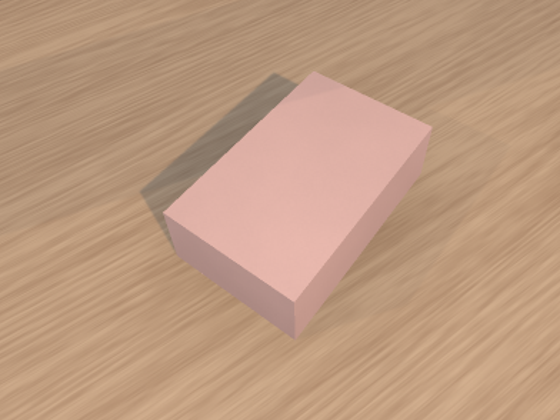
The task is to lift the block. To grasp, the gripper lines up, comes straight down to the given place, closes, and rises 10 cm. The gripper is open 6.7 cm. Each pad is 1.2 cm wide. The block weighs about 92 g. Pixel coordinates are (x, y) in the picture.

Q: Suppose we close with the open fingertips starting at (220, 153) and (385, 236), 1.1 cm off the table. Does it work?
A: Yes
